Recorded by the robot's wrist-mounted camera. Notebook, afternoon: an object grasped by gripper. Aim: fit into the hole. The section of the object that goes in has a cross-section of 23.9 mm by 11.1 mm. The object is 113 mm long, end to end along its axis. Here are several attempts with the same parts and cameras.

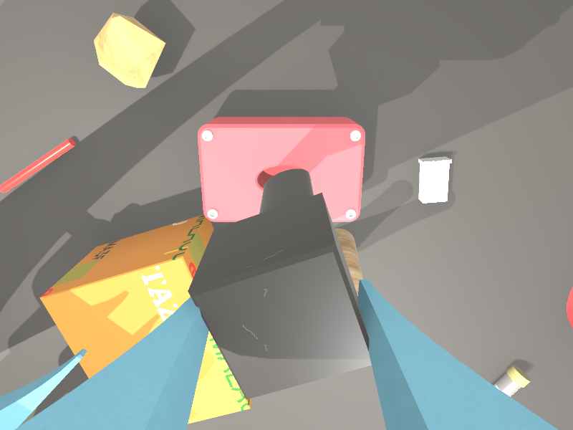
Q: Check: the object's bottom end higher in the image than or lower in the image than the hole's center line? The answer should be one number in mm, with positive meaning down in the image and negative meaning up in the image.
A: -1.5

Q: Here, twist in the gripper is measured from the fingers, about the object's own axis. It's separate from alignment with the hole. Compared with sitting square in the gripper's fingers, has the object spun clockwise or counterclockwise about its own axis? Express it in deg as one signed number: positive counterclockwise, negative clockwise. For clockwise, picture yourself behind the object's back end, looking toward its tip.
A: +20.0
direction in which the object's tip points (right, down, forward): [0.00, -0.38, 0.93]

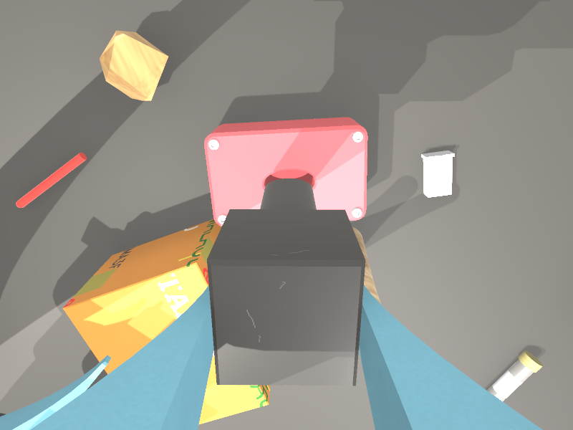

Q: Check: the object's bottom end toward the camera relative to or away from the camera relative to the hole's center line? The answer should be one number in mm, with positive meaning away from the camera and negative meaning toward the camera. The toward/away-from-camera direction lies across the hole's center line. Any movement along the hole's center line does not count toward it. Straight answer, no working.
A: -0.9

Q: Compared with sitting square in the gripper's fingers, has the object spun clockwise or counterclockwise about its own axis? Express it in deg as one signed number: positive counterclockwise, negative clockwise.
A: 0.0
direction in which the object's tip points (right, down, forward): [0.01, -0.34, 0.94]
